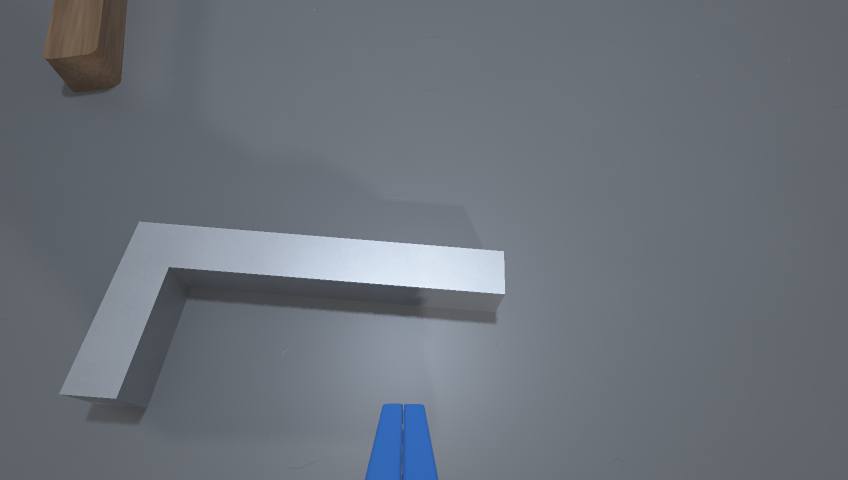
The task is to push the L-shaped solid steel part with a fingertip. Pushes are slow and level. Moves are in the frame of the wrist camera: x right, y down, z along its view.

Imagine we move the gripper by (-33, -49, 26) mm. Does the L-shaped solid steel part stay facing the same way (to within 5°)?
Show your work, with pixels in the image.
The push goes from (403, 414) to (314, 250).
In the image, it goes mostly up.
The center of mass is at (278, 283). Projected to the push's height, it's at (276, 278).
The push's line passes right of the center of mass.
Pushing up, right of the center of mass, turns it counterclockwise.
Answer: No.
